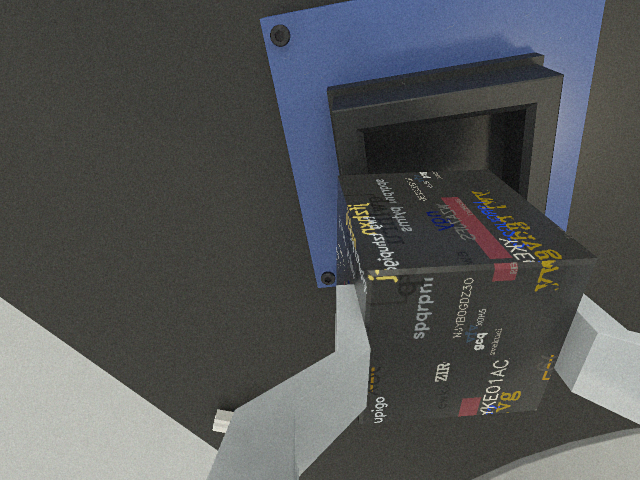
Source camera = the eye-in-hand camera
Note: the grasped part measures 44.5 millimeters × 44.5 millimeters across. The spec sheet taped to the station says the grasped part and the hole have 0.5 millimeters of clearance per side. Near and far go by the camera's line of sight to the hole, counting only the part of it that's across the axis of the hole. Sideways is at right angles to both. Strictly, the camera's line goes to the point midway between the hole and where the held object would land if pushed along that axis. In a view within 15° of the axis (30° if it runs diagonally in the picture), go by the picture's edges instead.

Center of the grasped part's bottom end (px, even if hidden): [405, 237]
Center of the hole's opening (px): [444, 195]
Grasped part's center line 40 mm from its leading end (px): [450, 322]
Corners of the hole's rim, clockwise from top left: [363, 135], [529, 110], [515, 248], [378, 262]
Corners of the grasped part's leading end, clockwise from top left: [339, 177], [484, 171], [460, 287], [338, 294]
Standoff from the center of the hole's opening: 0.0047 m
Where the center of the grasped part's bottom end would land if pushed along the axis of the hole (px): [404, 230]
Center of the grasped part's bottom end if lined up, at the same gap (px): [447, 202]
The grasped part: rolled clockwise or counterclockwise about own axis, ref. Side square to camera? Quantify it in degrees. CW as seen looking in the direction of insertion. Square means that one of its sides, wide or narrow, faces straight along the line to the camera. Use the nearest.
Clockwise, 28.5 deg
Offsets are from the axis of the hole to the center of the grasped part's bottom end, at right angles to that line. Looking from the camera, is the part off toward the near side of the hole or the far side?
Far side
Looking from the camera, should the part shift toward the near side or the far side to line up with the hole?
Near side
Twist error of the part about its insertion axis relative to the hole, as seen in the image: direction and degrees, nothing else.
clockwise 9.0°
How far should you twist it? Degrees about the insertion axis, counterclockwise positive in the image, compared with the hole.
+9.0
